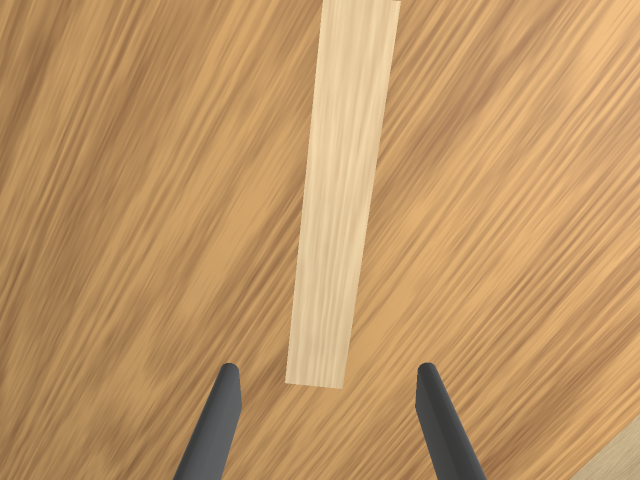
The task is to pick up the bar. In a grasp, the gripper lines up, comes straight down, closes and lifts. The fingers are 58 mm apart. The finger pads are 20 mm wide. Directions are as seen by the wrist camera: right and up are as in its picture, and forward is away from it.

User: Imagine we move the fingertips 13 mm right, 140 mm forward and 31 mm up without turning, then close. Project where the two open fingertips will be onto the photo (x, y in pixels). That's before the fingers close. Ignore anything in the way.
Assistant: [301, 265] and [384, 265]

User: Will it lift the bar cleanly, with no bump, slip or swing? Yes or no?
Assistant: No
